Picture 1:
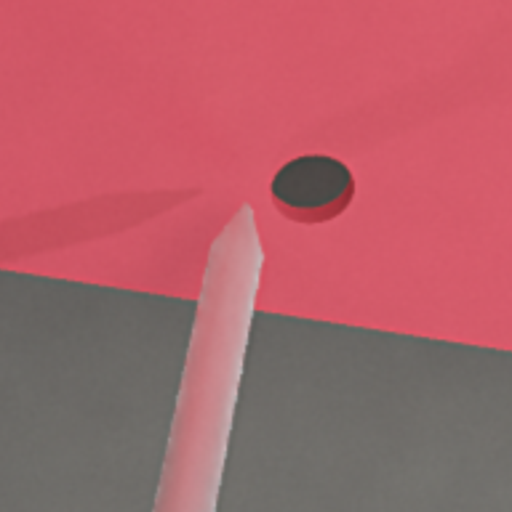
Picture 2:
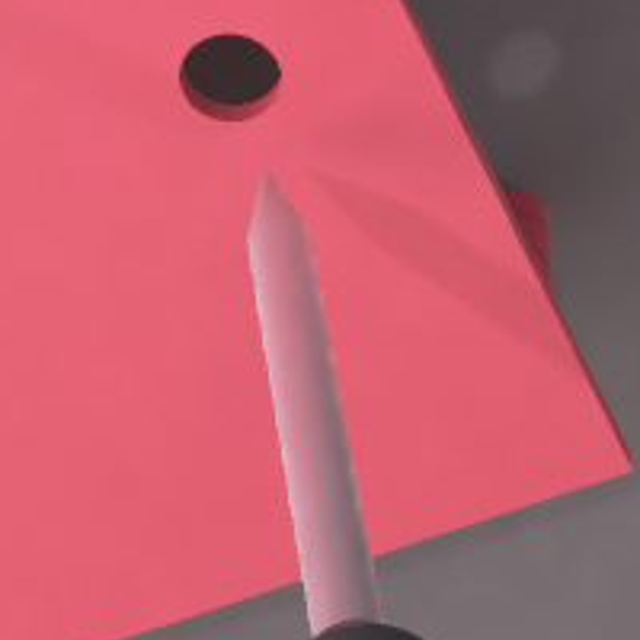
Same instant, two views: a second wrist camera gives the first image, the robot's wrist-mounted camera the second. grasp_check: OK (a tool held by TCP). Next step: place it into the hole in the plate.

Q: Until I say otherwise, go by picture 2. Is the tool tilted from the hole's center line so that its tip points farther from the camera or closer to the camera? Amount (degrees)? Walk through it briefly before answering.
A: Tip at (267, 175)
30 mm back along its center line: (337, 567)
If it were straight, that would be at (232, 504)
The difference has a component of 62.5 px farther from the camera
At about 15.54 px/mm, that's 62.5 / 15.54 = 4.0 mm
Its back end leans asin(4.0 / 30) = 8° that way, so its tip points closer to the camera
Final answer: 8° closer
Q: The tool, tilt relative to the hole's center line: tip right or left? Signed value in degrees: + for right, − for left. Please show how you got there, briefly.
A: Tip at (267, 175)
30 mm back along its center line: (337, 567)
If it were straight, that would be at (232, 504)
The difference has a component of 113.5 px right
At about 19.81 px/mm, that's 113.5 / 19.81 = 5.7 mm
Its back end leans asin(5.7 / 30) = 11° that way, so its tip points left
Final answer: -11
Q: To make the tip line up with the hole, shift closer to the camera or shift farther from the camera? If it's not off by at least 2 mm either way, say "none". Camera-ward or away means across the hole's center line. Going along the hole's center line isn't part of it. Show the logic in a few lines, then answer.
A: Picture 2: tip at (267, 175), hole at (230, 78)
Picture 1: tip at (246, 205), hole at (312, 189)
Let g be the gap along the axis, d the offset away from picture 2's camera, and s the offset to the right in picture 2
s ≈ 2.9 mm
In picture 2 it looks 5.4 mm out along the axis: 0.52 g + 0.85 d - 0.01 s = 5.4
In picture 1 it looks 0.2 mm out along the axis: 0.59 g - 0.67 d + 0.45 s = 0.2
Solving: g = 3.2 mm, d = 4.4 mm
Final answer: Closer
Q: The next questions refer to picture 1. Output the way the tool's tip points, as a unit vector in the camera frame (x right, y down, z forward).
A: [0.23, -0.50, 0.84]
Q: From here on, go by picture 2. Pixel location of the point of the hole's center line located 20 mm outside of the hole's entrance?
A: (204, 272)
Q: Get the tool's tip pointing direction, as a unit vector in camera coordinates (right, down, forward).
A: [-0.17, -0.59, 0.79]
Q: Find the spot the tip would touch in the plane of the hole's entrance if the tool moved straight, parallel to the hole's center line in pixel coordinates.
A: (270, 146)
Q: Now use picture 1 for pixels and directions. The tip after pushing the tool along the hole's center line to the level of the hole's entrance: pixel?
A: (241, 179)
